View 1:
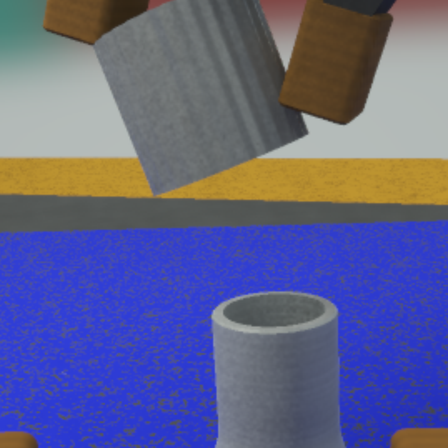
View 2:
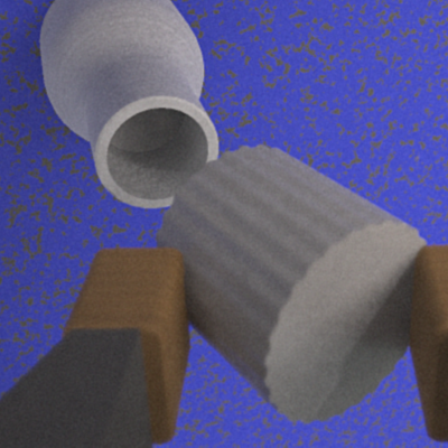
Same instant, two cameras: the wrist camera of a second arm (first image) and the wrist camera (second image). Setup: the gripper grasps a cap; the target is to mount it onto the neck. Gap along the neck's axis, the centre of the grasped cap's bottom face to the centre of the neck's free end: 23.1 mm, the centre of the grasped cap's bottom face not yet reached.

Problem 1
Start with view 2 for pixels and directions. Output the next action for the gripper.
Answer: Tilt the cap's back end 18 deg to the left and 7 deg nearer to the camera, pivoting on its leading end. Move the cap 5.8 mm to the left and 4.4 mm nearer to the camera. Then slide it straight on.
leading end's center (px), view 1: [230, 164]
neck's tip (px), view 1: [274, 309]
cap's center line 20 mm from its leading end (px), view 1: [183, 44]
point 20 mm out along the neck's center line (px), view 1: [269, 187]
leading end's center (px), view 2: [236, 232]
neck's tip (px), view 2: [158, 154]
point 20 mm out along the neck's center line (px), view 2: [182, 215]
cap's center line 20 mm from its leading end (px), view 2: [329, 304]
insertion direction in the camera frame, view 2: [-0.32, -0.38, 0.87]
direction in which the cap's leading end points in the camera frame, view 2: [-0.62, -0.32, 0.72]
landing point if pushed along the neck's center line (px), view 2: [200, 161]
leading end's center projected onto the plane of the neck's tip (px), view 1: [237, 303]
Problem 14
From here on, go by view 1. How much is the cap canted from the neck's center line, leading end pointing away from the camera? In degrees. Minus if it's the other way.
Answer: -6
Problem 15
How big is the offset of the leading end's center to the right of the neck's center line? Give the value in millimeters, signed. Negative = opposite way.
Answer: -5.9
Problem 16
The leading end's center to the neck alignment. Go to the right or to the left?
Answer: right
